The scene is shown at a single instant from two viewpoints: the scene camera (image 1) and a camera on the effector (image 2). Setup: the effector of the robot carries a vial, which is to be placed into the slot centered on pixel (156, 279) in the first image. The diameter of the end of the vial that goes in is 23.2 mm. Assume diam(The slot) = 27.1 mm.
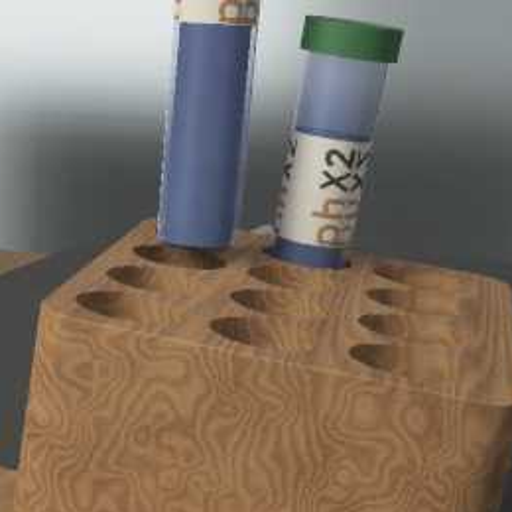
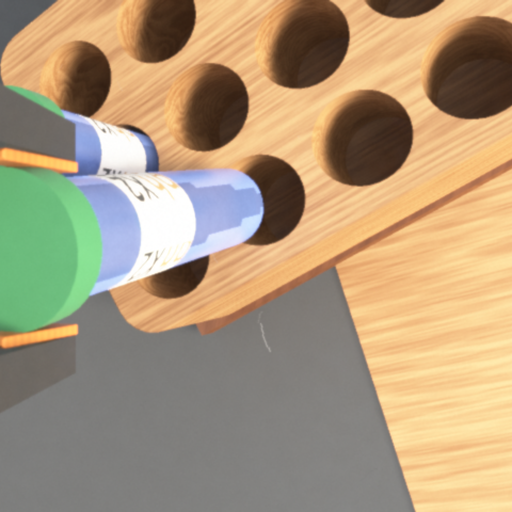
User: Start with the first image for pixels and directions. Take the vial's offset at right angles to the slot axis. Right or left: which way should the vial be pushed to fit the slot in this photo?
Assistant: It should be pushed to the left.
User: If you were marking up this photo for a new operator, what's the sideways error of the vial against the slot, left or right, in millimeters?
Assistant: Right, 9.2 mm
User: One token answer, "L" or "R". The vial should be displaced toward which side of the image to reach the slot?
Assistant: L
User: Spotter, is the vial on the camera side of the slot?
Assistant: No
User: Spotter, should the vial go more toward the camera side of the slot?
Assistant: Yes
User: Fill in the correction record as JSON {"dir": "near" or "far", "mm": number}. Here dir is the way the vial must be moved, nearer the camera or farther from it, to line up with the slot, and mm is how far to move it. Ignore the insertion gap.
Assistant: {"dir": "near", "mm": 41.4}
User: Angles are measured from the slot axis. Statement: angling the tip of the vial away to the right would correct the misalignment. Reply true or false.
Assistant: false
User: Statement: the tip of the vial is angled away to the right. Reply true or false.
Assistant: true
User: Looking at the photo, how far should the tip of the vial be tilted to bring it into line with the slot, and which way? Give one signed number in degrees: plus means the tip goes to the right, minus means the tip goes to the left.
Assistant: -5°
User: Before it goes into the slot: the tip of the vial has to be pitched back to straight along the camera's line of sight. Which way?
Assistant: Away from the lens
